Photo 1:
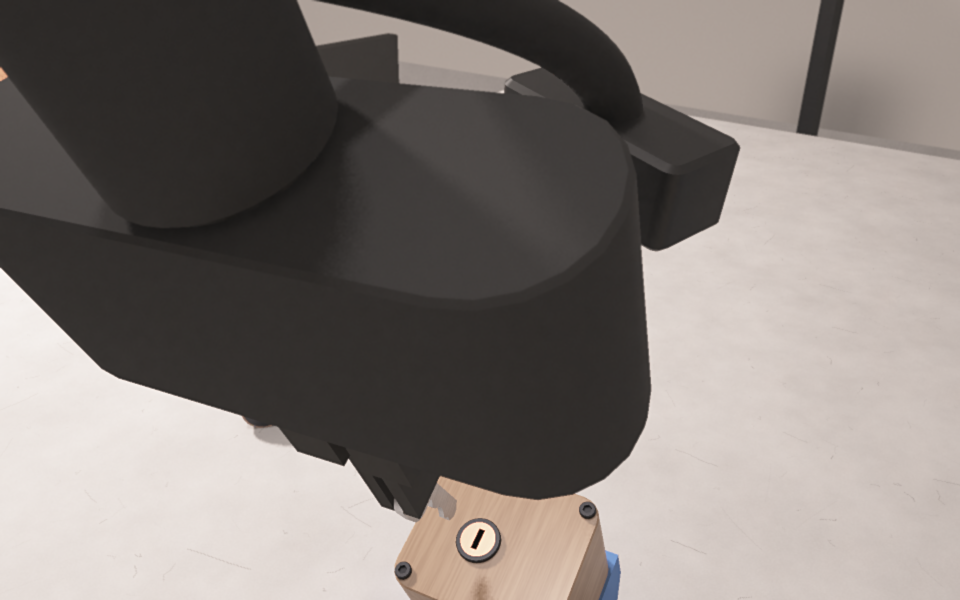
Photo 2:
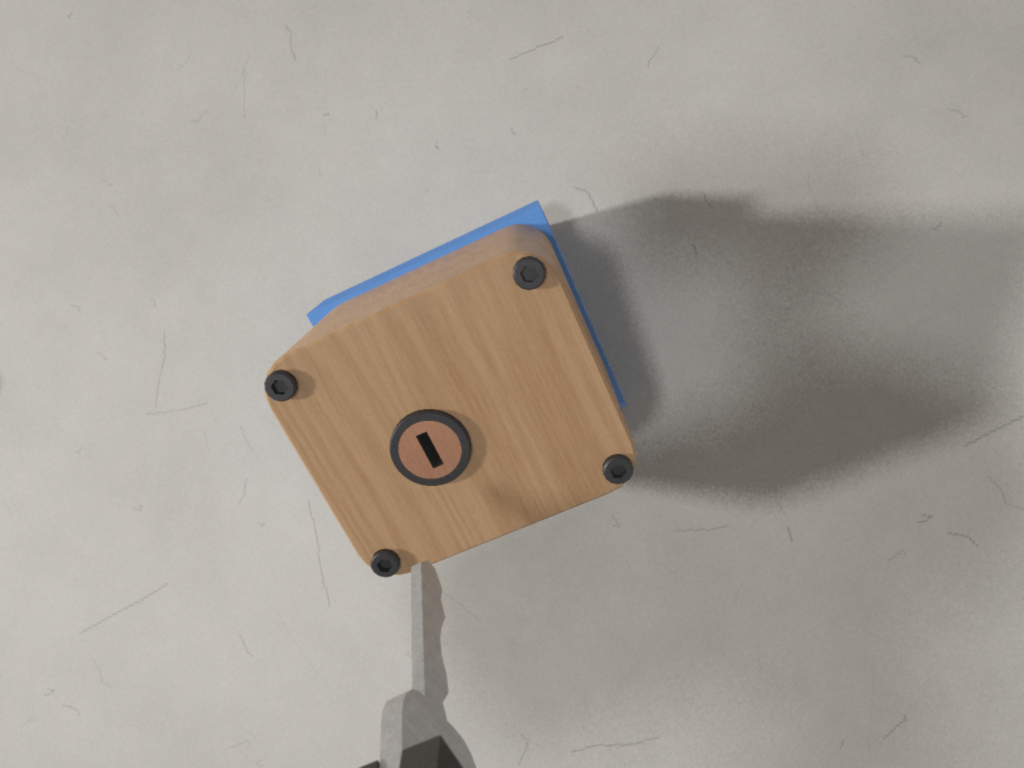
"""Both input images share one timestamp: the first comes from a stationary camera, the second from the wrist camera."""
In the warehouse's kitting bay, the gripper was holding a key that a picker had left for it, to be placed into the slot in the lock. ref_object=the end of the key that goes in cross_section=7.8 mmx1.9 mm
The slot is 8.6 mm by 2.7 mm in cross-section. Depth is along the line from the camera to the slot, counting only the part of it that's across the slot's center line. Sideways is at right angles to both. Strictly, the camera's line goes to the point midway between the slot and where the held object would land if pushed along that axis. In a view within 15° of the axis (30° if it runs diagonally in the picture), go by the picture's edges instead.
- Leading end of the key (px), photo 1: [452, 512]
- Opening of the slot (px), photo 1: [477, 539]
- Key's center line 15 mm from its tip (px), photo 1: [440, 502]
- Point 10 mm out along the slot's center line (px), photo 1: [472, 528]
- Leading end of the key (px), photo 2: [427, 566]
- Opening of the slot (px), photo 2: [429, 450]
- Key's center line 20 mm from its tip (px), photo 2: [430, 661]
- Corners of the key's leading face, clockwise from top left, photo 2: [418, 564], [428, 560], [435, 568], [425, 573]
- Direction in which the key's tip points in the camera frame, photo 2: [-0.13, -0.49, 0.86]
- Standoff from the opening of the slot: 37 mm
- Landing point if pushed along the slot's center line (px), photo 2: [447, 472]
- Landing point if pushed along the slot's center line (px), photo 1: [473, 555]
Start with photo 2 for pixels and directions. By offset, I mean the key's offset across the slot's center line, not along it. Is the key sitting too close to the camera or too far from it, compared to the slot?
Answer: Too far
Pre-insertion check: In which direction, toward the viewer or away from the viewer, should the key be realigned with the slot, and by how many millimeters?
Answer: Toward the viewer, 4 mm
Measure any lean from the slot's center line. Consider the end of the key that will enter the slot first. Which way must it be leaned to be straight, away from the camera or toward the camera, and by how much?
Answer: Away from the camera, 8°
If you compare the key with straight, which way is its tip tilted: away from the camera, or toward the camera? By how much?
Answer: Toward the camera, 8 degrees
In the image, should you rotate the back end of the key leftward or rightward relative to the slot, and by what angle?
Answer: Leftward, 10°
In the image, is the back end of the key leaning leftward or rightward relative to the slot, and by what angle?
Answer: Rightward, 10°
